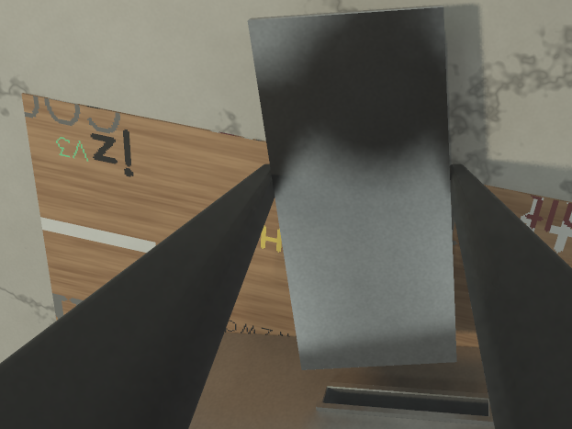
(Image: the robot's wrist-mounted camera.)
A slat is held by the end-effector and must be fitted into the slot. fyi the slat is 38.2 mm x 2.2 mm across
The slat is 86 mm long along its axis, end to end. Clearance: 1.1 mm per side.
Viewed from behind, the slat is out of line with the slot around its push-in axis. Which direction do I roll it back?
Clockwise

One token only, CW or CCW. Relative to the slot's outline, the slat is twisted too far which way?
CCW

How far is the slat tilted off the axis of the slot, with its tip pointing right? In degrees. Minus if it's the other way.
-0.8

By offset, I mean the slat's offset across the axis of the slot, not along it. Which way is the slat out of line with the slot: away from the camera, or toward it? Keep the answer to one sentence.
It is out of line away from the camera.

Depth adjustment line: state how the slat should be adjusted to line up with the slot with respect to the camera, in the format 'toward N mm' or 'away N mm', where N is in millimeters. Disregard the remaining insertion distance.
toward 4.8 mm

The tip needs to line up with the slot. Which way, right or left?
Right

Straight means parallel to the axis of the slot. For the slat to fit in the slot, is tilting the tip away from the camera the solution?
Yes
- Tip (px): (379, 363)
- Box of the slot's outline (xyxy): [322, 386, 488, 415]
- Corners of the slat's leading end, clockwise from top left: (303, 364), (455, 356), (456, 362), (301, 370)
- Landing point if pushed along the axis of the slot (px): (381, 386)
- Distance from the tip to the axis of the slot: 7.1 mm
